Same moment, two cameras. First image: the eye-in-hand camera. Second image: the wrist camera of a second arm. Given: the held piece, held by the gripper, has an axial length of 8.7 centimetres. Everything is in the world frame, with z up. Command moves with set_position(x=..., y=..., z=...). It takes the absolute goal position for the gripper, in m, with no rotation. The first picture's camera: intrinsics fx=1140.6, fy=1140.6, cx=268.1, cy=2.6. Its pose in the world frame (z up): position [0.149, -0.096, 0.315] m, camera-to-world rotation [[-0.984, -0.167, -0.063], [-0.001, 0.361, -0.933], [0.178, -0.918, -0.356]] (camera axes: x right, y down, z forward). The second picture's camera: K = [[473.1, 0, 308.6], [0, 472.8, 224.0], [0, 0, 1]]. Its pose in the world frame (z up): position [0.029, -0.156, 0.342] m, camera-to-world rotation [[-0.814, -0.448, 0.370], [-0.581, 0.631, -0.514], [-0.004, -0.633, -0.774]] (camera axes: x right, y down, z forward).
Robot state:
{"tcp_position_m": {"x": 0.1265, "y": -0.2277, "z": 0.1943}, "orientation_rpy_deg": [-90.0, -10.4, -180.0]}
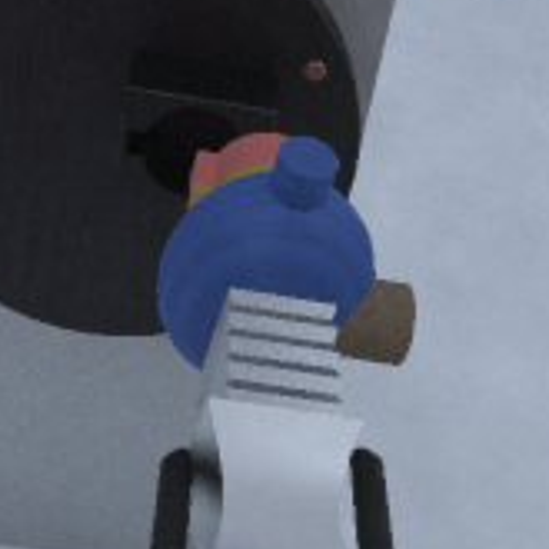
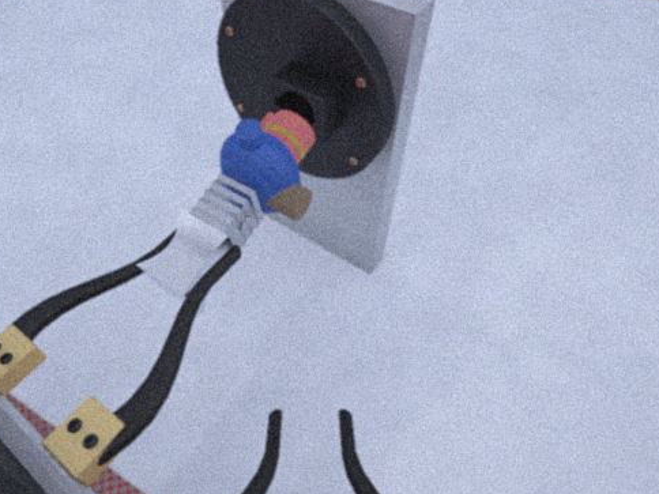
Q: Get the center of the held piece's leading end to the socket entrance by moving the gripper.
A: set_position(x=0.1402, y=-0.2469, z=0.1855)
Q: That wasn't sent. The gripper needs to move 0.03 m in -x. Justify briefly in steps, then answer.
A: Now at {"x": 0.1265, "y": -0.2277, "z": 0.1943}
Move by {"x": -0.0300, "y": 0.0000, "z": 0.0000}
x: 0.1265 - 0.0300 = 0.0965
y: -0.2277 + 0.0000 = -0.2277
z: 0.1943 + 0.0000 = 0.1943
=> set_position(x=0.0965, y=-0.2277, z=0.1943)
